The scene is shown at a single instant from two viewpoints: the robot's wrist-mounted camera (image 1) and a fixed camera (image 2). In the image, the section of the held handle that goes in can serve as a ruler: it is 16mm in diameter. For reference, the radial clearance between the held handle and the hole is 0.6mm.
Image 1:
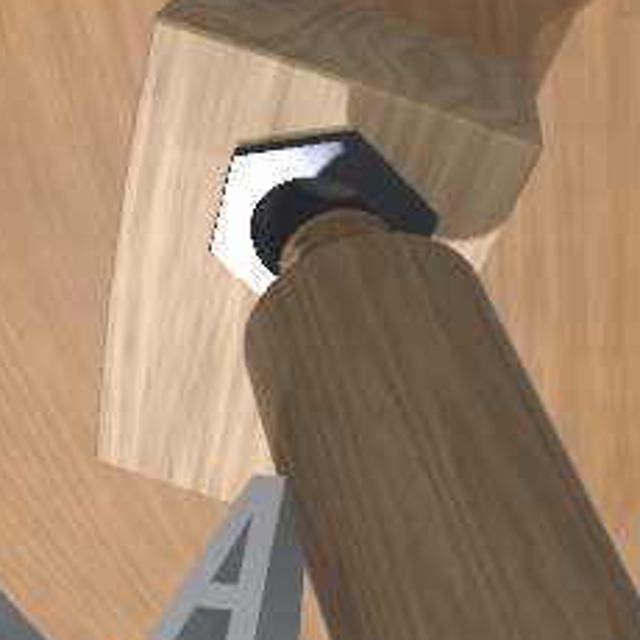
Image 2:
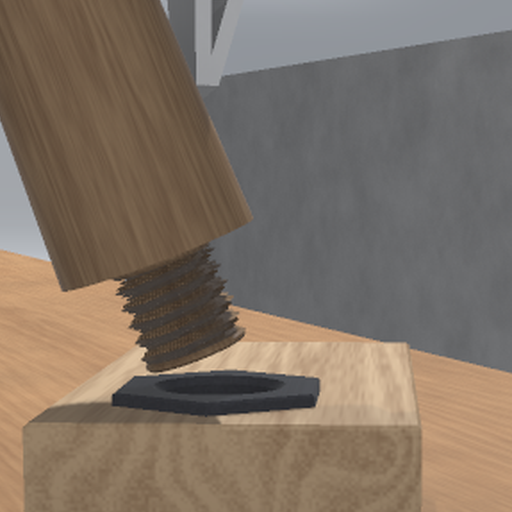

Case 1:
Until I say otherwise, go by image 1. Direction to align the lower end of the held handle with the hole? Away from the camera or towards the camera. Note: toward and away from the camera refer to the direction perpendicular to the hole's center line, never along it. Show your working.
Image 1: tip at (338, 256), hole at (318, 238)
Image 2: tip at (197, 353), hole at (219, 384)
Let g be the gap along the axis, d the offset away from image 1's camera, and s the offset to the right in image 1
s ≈ 3.2 mm
In image 1 it looks 1.6 mm out along the axis: 0.59 g + 0.81 d - 0.02 s = 1.6
In image 2 it looks 4.6 mm out along the axis: 0.99 g + 0.15 d + 0.01 s = 4.6
Solving: g = 4.8 mm, d = -1.5 mm
=> away
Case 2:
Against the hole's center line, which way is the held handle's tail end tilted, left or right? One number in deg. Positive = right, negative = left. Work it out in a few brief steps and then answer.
Tip at (338, 256)
50 mm back along its center line: (470, 590)
If it were straight, that would be at (265, 596)
The difference has a component of 200.9 px right
At about 11.48 px/mm, that's 200.9 / 11.48 = 17.5 mm
Its tail end leans asin(17.5 / 50) = 20° that way, so its tip points left
=> 20
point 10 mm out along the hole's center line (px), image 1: (306, 282)
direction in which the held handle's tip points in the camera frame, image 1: [-0.35, -0.56, 0.75]
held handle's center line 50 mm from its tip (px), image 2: (66, 20)
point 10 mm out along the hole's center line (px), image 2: (219, 317)
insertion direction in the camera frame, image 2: [-0.01, 0.99, 0.13]
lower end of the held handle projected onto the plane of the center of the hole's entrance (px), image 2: (197, 386)
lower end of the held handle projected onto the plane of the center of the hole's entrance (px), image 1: (343, 235)
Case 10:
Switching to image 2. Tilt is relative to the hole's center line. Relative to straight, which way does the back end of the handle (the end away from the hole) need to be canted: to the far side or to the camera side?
Far side
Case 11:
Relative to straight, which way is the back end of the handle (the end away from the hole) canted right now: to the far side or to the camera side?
Camera side
